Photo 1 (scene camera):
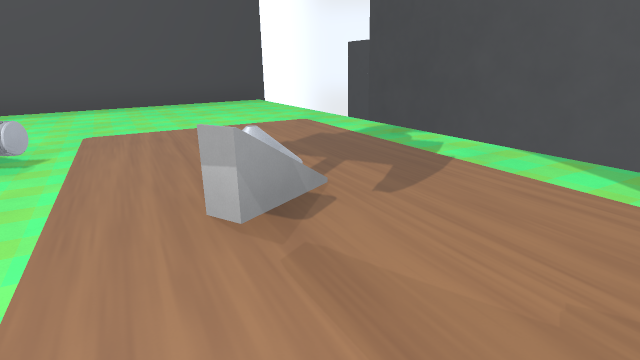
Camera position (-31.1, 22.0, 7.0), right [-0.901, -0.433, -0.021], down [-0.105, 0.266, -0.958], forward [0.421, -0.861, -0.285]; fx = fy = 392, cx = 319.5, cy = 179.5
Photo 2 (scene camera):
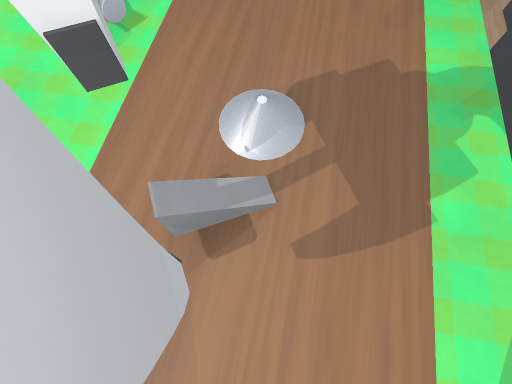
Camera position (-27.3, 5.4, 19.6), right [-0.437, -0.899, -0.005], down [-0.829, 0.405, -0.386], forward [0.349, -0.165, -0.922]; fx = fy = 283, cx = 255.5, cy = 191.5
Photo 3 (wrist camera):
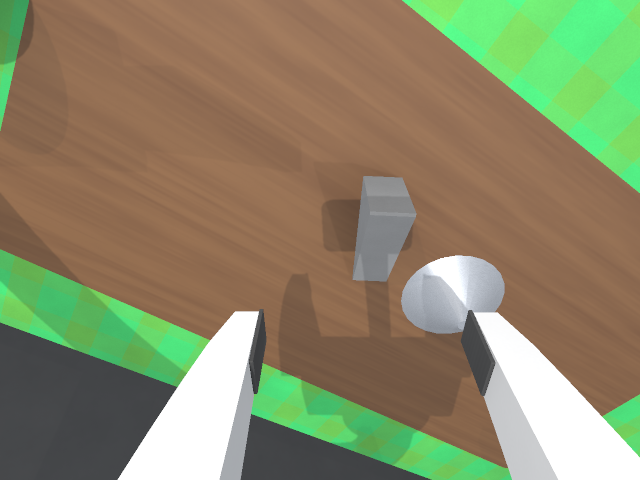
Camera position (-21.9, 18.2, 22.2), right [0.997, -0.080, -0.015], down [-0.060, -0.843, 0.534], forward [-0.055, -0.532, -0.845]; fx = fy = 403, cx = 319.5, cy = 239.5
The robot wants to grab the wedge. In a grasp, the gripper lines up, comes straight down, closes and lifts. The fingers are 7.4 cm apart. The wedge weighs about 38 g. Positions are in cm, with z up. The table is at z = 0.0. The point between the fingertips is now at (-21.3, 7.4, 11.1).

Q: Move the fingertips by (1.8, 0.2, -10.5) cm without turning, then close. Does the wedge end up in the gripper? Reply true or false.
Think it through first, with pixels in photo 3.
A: Open fingertips: (318, 193) and (444, 193)
Their height above the table: 0.6 cm
Way in: clear.
The fingers overlap it by 3.8 cm from their tips.
Width at the pads: 2.3 cm
Once gripped, the pads press on it head-on.
Weight: about 38 g
Center of mass: (380, 228), 2.1 cm horizontally from the middle of where it's gripped
The pads can hold that.
Answer: true

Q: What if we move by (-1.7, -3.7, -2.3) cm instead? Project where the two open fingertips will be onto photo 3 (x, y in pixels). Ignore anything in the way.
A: (248, 348) and (405, 349)

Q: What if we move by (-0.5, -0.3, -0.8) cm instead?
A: (257, 316) and (445, 317)
